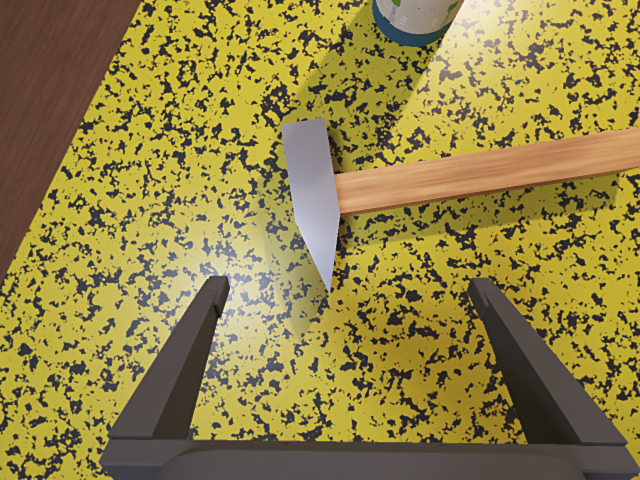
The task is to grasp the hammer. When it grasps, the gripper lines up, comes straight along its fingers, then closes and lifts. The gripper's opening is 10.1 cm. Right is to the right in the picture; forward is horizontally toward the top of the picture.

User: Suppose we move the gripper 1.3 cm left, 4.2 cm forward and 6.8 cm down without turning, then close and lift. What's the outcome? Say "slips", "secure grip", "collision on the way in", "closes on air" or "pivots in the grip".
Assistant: closes on air

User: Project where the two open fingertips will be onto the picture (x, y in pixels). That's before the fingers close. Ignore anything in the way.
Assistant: [240, 207] and [400, 208]

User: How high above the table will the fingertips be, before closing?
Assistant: 3.6 cm

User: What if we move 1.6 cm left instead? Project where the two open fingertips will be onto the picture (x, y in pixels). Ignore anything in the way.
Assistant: [190, 282] and [429, 284]

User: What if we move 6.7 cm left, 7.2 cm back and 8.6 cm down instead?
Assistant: [162, 383] and [314, 385]
